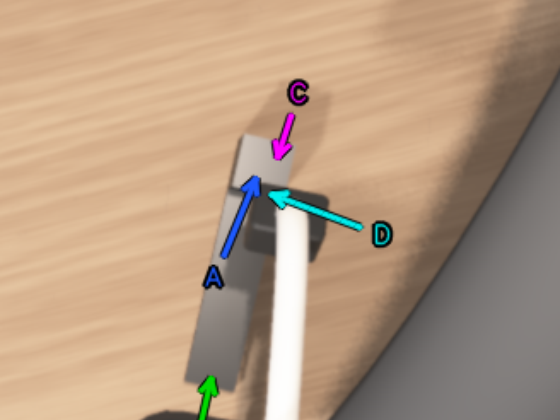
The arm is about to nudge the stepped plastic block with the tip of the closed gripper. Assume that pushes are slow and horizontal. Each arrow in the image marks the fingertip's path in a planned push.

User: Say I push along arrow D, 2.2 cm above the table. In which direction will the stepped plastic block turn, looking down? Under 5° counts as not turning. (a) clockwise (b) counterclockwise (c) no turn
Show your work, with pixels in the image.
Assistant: The push goes from [359, 227] to [272, 194].
In the image, it goes mostly left.
The center of mass is at [245, 230].
The push's line passes above the center of mass.
Pushing left, above the center of mass, turns it counterclockwise.
Answer: b
